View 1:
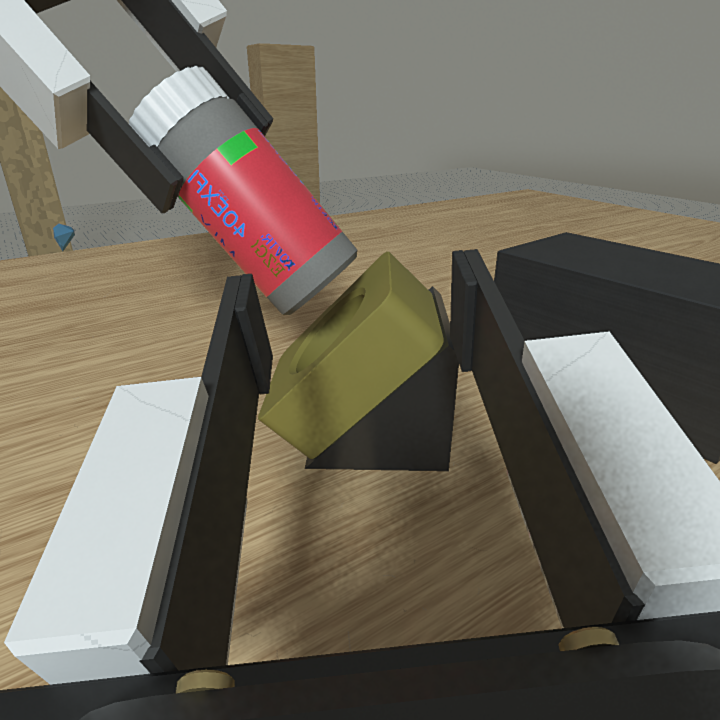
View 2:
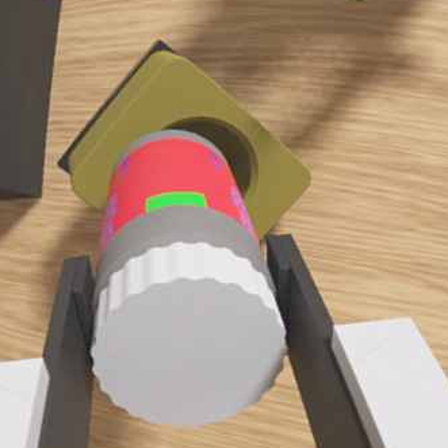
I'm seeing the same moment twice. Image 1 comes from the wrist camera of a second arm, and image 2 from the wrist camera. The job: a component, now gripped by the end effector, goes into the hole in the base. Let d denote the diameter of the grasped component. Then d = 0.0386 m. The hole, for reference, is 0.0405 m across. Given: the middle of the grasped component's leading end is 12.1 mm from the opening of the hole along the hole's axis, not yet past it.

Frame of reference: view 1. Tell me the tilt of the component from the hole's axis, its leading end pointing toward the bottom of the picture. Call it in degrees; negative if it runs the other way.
+8
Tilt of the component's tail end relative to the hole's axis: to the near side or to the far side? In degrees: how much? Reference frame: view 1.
far side, 6°
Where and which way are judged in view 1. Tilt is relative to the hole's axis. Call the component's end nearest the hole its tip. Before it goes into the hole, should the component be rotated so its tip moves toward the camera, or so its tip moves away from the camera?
It should be rotated so its tip moves away from the camera.
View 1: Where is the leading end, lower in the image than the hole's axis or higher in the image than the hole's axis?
higher
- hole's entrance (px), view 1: [326, 330]
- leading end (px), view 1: [322, 286]
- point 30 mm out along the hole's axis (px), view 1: [267, 278]
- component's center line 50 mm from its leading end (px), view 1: [234, 182]
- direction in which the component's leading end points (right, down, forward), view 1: [0.64, 0.74, 0.20]
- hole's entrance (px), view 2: [197, 178]
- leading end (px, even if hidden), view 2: [170, 185]
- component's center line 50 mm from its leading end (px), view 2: [179, 265]
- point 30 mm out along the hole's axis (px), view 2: [223, 210]
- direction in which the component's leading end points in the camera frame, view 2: [-0.07, -0.63, 0.77]
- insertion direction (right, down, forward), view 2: [-0.23, -0.58, 0.78]
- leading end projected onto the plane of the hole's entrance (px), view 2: [163, 174]
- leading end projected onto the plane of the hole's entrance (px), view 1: [345, 306]
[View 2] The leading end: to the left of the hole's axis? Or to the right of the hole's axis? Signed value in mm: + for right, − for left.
-11.9
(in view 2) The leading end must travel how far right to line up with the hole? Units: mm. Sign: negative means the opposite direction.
+11.9
